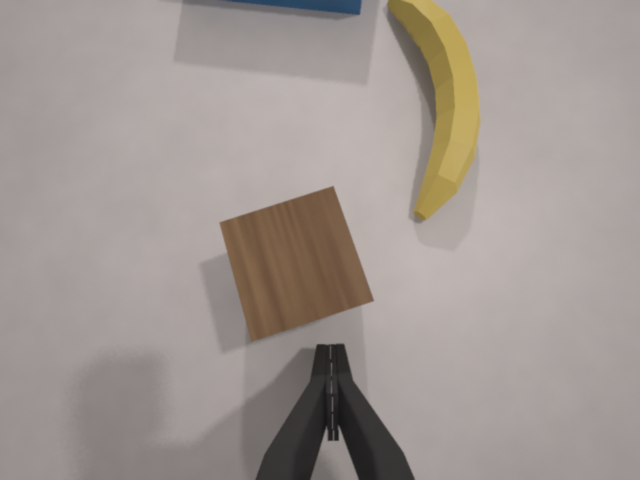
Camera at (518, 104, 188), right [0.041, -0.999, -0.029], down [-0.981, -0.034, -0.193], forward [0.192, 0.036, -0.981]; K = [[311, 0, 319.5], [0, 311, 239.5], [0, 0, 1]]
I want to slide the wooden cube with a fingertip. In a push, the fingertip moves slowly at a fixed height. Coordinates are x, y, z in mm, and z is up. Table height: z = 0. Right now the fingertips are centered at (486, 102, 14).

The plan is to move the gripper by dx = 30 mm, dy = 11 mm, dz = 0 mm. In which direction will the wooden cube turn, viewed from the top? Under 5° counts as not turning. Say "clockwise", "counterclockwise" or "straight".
straight

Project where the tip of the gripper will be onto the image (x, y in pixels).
(313, 304)

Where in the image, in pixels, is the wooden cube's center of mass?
(300, 267)

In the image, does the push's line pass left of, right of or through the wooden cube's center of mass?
Through it

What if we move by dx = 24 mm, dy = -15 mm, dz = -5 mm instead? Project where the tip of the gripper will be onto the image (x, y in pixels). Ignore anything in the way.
(359, 316)

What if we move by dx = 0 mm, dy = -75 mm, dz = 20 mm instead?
(495, 380)

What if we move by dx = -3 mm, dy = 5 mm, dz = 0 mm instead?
(321, 369)
